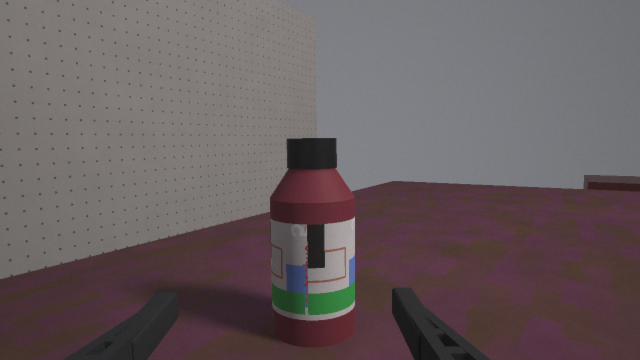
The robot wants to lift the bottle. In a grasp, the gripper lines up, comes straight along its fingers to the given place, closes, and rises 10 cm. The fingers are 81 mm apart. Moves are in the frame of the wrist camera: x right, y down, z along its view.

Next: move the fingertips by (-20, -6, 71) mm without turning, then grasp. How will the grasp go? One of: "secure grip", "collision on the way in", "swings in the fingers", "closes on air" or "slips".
collision on the way in

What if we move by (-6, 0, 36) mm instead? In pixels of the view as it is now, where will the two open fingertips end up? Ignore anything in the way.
(193, 281) and (365, 278)

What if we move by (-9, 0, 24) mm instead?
(176, 288) and (361, 284)

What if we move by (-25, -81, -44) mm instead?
(29, 52) and (330, 51)

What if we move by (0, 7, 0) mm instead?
(178, 323) and (391, 319)

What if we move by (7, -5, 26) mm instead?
(215, 275) and (397, 272)

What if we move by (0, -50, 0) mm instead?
(178, 172) and (391, 170)

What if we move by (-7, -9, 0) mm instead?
(160, 280) and (373, 276)

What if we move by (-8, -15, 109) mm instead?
(225, 229) and (350, 227)
